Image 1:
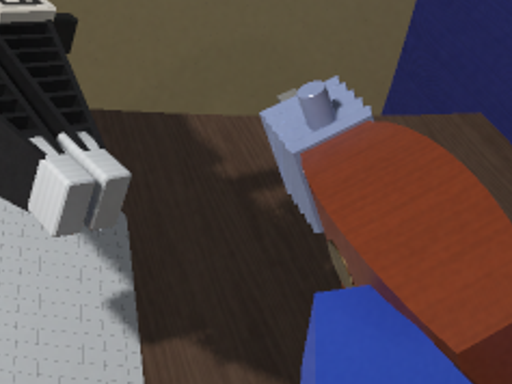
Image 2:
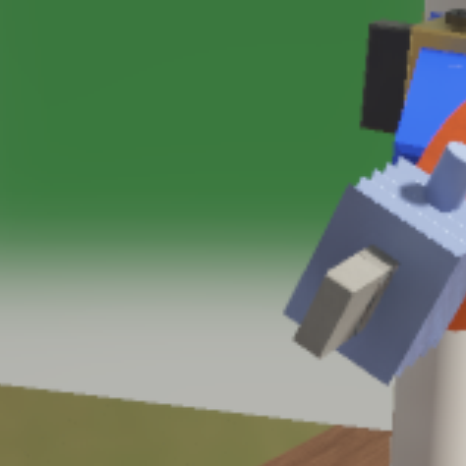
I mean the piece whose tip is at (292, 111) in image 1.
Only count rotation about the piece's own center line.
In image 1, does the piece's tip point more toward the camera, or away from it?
Away
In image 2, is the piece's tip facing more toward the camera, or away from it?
Toward
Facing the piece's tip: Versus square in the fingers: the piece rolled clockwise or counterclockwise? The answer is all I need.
Clockwise
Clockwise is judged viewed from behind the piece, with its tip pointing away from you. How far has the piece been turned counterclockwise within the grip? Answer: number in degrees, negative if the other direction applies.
22
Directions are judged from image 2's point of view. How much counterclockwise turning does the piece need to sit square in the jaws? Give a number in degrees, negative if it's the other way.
22
